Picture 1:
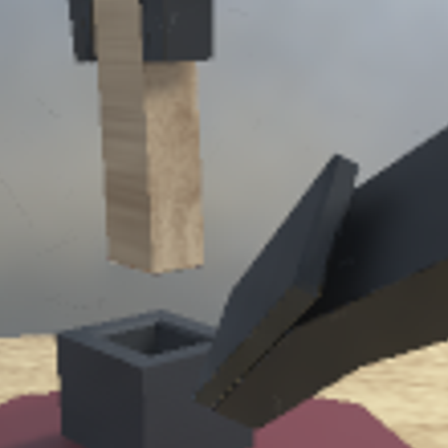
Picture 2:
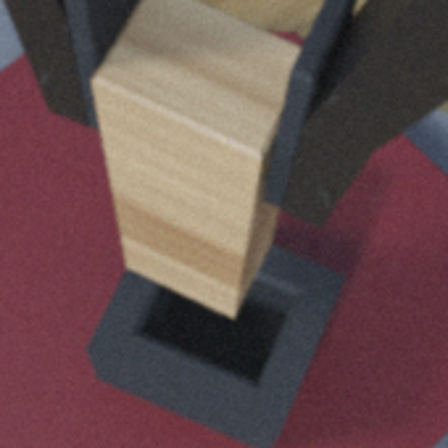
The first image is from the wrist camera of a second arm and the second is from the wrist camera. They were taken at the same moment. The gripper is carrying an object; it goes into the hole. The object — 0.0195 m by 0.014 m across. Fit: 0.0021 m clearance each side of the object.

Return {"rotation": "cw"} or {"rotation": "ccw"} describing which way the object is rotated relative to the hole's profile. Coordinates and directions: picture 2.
{"rotation": "cw"}

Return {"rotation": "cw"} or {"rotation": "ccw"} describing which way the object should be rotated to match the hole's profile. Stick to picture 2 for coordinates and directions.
{"rotation": "ccw"}

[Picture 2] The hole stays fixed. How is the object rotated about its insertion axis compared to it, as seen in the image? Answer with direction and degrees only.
clockwise 2.3 degrees

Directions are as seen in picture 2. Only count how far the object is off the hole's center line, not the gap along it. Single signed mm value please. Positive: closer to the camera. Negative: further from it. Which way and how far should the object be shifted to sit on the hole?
3.8

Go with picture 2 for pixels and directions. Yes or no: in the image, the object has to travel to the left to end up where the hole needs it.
No

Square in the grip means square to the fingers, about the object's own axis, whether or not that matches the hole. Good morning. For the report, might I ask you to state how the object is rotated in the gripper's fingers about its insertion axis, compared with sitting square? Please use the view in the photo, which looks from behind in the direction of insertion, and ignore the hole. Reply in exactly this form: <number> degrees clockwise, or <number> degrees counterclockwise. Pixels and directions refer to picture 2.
2.3 degrees clockwise
